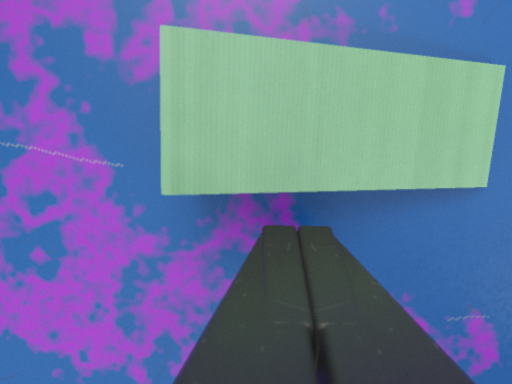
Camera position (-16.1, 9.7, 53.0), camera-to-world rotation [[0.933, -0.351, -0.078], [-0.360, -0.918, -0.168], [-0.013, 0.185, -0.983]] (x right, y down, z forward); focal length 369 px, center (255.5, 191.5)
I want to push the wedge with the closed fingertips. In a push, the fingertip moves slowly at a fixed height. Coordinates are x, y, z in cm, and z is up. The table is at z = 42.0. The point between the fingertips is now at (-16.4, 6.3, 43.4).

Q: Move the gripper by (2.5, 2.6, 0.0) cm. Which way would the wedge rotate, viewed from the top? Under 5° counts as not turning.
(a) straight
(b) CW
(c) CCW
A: c
